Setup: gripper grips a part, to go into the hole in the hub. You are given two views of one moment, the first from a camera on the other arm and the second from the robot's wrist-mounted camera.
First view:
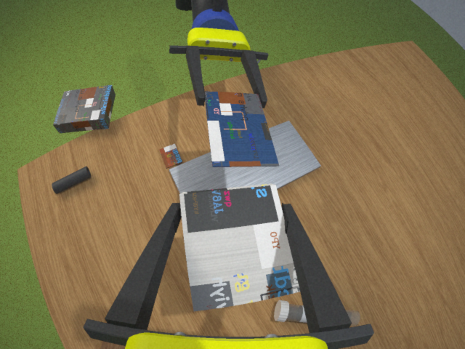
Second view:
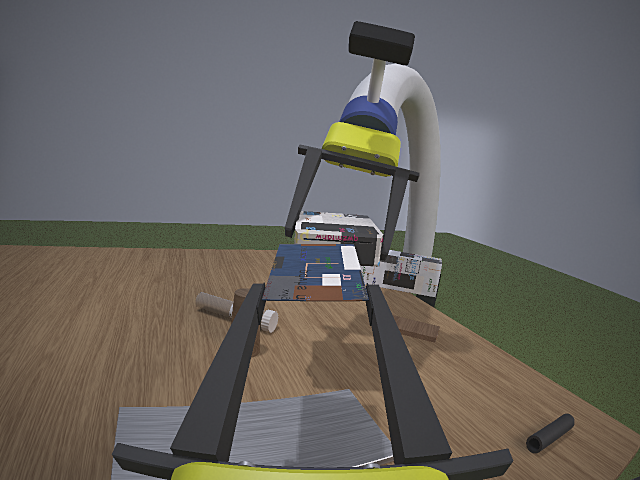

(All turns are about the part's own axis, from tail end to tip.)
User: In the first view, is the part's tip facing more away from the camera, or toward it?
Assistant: toward
